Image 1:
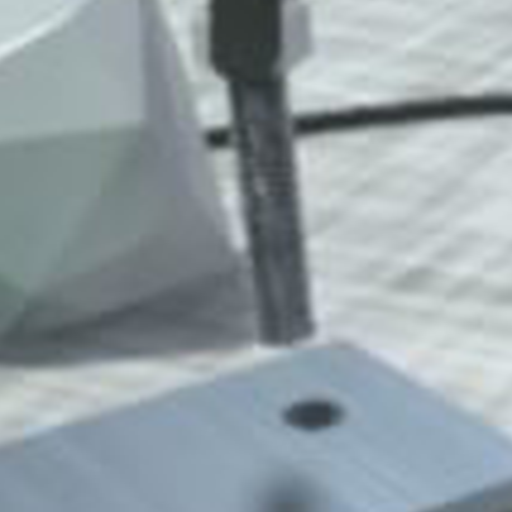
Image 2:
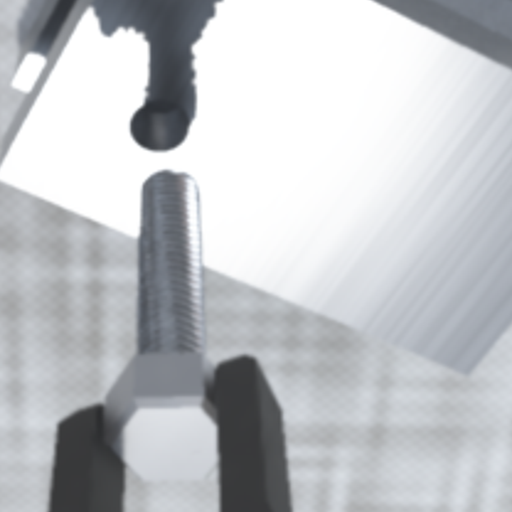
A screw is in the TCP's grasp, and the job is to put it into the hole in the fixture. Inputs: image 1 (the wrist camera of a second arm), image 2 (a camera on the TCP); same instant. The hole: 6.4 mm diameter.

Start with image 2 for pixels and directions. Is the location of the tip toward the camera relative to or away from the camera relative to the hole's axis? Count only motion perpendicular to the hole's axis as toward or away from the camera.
away
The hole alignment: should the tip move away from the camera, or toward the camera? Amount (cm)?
toward, 0.21 cm
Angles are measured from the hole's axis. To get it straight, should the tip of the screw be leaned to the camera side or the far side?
Lean it 4° to the far side.
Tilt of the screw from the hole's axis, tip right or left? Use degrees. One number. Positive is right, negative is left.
0
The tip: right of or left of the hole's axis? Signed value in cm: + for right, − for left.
0.11
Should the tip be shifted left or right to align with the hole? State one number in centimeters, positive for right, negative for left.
-0.11
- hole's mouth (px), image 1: (313, 414)
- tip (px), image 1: (285, 337)
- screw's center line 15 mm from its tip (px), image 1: (268, 186)
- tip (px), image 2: (170, 190)
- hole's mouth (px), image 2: (159, 127)
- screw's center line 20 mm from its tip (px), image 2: (170, 335)
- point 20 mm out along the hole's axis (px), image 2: (157, 246)
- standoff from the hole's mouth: 0.81 cm
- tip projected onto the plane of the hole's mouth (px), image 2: (170, 144)
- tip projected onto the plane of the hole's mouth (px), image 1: (289, 415)
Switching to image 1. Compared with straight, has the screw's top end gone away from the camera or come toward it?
Away
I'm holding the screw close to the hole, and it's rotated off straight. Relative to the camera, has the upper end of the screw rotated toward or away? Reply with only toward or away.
away
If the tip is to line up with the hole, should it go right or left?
right
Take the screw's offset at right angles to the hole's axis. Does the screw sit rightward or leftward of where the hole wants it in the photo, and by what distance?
Leftward, 2.4 mm
